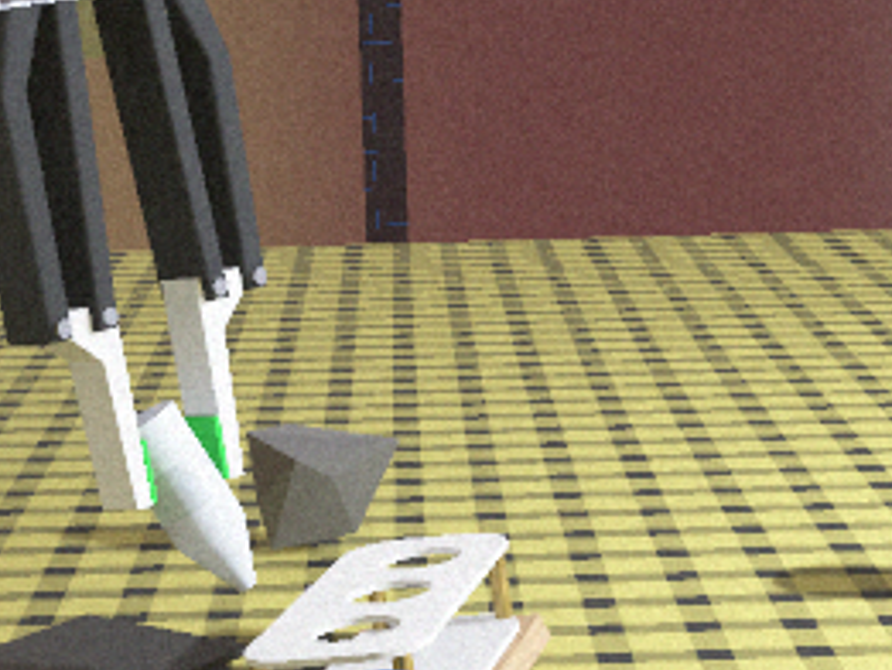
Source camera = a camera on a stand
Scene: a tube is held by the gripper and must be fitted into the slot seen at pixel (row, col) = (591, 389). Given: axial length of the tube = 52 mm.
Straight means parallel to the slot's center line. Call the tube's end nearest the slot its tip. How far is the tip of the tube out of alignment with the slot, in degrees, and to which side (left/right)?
23 degrees, right
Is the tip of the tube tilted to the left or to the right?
The tip is tilted to the right.
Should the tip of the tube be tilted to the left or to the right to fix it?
The tip should be tilted to the left.
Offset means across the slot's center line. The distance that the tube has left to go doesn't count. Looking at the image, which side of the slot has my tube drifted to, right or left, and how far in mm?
Left, 36.5 mm
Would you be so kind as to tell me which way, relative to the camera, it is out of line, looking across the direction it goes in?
Away from the camera
